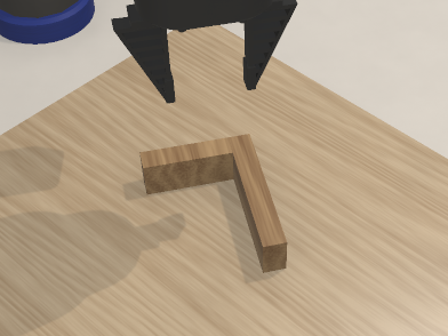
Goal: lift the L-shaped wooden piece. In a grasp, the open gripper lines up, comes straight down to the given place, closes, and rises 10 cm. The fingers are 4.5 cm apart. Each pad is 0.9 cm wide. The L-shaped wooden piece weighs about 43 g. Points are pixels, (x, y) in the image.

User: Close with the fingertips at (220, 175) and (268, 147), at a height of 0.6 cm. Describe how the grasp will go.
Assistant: A finger hits the L-shaped wooden piece on the way in.
